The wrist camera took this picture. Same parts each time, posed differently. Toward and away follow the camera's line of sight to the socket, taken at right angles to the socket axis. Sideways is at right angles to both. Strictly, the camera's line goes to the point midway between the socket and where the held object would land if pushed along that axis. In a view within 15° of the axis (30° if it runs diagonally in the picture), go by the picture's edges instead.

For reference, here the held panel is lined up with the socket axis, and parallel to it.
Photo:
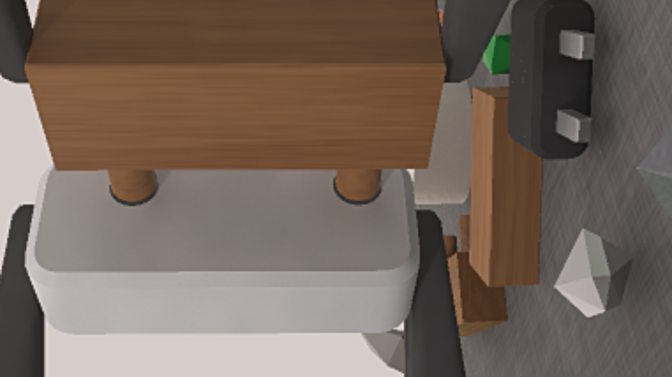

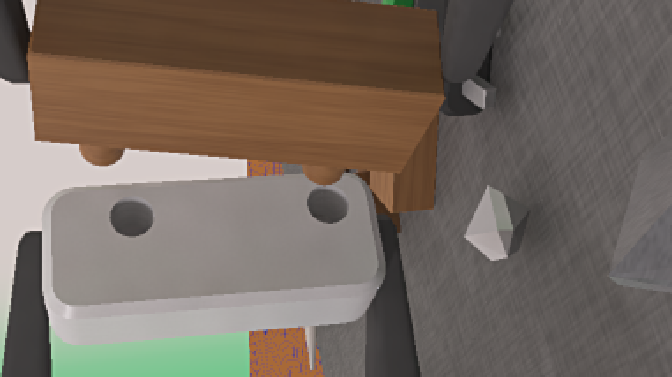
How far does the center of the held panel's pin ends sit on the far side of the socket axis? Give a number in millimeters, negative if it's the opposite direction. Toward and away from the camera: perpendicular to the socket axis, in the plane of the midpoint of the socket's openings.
-1.4

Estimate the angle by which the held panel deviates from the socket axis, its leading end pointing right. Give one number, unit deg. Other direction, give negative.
-3.3

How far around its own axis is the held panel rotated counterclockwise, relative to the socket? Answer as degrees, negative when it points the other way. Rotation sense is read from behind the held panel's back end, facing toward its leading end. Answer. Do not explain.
-7.5

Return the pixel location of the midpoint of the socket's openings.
(232, 210)

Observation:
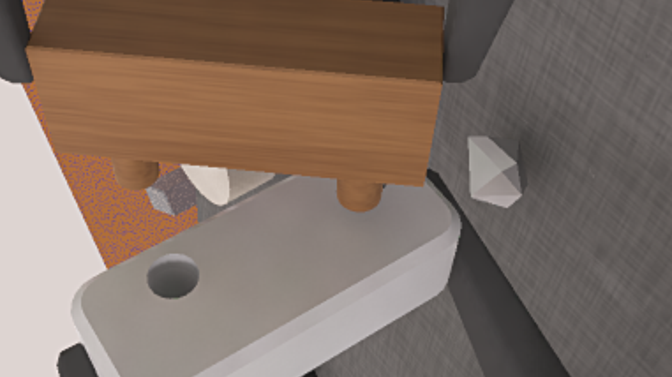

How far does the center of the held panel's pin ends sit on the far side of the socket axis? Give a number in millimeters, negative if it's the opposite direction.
7.5

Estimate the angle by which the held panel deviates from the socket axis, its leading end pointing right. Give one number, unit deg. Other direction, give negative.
0.5

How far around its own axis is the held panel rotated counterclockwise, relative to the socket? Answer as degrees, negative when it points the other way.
-39.4

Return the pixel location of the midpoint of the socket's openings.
(273, 223)

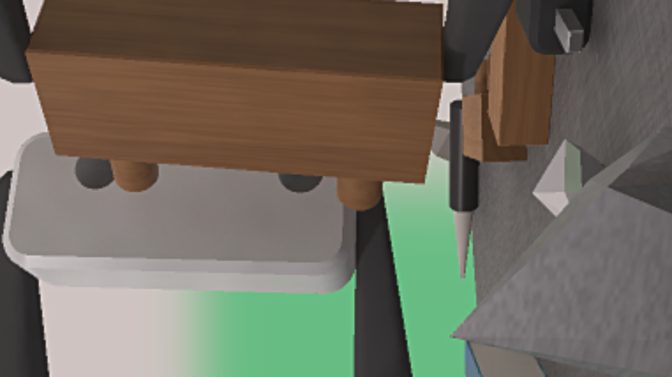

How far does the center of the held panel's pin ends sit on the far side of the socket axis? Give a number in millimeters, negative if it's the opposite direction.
-12.2

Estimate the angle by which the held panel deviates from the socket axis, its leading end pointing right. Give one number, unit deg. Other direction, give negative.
-12.9

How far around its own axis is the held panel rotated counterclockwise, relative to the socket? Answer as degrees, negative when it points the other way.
-1.8

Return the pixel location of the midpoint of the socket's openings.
(197, 169)

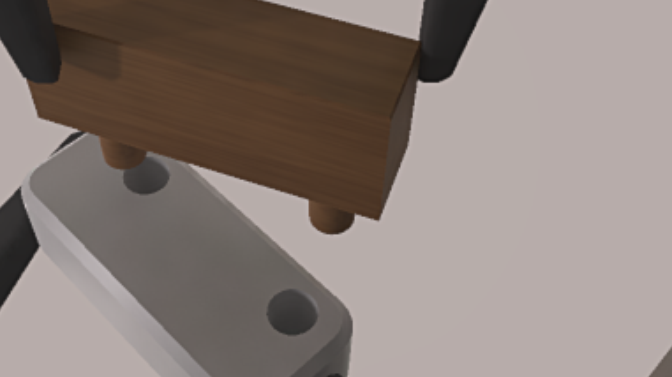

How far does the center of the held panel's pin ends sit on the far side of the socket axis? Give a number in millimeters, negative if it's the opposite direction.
7.4

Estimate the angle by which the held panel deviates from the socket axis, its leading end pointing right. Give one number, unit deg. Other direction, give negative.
0.1

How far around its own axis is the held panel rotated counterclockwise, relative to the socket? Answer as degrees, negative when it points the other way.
25.9

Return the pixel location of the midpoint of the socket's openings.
(215, 240)

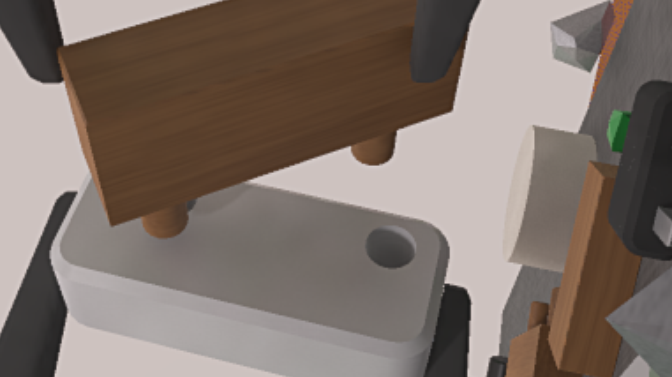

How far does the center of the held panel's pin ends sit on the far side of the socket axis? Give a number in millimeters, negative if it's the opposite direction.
6.8

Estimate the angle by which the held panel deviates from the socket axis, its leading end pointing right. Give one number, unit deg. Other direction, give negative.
0.0

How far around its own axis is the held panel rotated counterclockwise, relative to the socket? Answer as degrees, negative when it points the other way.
38.2

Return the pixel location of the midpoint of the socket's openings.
(279, 221)

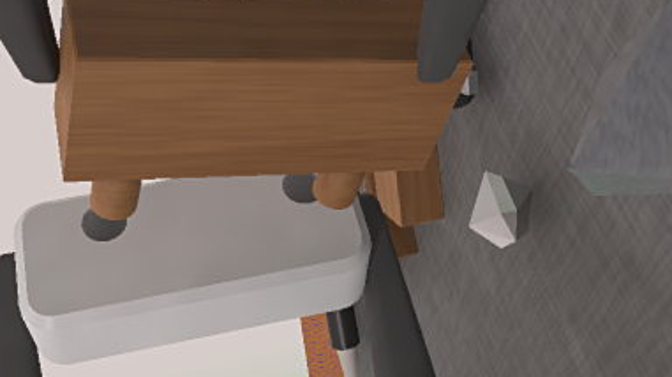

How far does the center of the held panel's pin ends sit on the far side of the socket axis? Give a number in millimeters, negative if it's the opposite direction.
-11.6

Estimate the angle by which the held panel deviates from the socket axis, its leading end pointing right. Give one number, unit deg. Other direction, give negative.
-13.1

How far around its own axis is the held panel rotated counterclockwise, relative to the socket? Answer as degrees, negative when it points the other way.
0.3

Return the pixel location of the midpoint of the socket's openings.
(205, 203)
